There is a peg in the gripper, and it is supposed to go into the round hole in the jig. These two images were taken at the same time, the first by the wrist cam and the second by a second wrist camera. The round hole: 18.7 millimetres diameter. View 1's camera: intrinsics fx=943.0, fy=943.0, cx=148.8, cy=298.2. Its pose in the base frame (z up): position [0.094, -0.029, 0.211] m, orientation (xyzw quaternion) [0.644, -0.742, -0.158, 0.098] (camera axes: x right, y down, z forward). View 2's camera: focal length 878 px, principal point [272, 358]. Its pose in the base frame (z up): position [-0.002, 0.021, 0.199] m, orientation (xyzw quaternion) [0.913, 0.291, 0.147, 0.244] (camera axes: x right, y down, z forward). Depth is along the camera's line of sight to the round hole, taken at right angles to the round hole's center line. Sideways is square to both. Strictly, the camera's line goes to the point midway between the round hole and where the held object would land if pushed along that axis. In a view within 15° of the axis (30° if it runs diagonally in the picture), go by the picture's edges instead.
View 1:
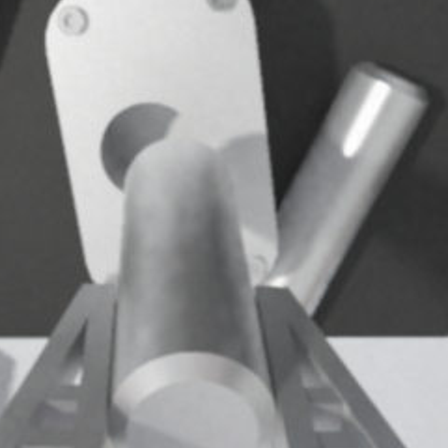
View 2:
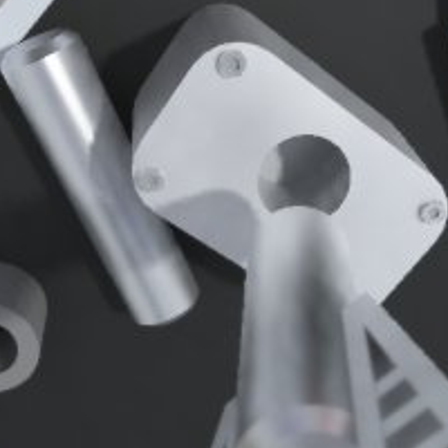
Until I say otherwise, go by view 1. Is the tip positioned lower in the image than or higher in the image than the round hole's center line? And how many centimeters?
0.0 cm

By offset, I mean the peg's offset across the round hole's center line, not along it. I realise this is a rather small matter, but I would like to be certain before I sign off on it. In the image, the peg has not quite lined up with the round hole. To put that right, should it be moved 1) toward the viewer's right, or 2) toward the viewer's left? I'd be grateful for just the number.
2

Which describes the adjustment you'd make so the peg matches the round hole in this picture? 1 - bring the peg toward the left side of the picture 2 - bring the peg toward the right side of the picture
1

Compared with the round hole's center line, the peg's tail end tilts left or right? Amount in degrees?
Right, 3.0°

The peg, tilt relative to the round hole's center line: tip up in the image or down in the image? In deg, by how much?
Up, 7.7°

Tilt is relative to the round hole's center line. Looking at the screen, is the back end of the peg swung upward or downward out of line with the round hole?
downward

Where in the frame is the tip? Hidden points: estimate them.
[178, 184]

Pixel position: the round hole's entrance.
[149, 152]

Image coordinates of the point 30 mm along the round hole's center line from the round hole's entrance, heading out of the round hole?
[137, 193]

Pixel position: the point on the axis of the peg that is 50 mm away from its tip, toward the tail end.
[187, 343]

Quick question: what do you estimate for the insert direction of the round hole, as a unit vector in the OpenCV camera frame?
[0.06, -0.36, 0.93]

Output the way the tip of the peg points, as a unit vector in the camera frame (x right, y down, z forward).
[0.01, -0.48, 0.88]

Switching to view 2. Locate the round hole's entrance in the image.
[304, 181]

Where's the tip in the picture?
[298, 250]

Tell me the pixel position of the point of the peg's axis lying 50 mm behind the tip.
[306, 397]

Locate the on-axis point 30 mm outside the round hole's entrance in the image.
[332, 245]

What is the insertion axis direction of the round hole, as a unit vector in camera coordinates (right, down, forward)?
[-0.13, -0.53, 0.84]

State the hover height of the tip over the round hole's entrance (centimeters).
2.3 cm

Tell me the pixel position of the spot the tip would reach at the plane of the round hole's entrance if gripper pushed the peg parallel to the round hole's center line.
[280, 201]

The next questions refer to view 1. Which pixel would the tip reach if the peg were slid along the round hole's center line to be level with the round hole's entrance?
[181, 154]

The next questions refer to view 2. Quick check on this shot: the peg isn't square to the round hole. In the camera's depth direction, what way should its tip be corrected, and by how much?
Toward the camera, 5.9°

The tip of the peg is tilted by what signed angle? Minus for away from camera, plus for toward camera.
-5.9°
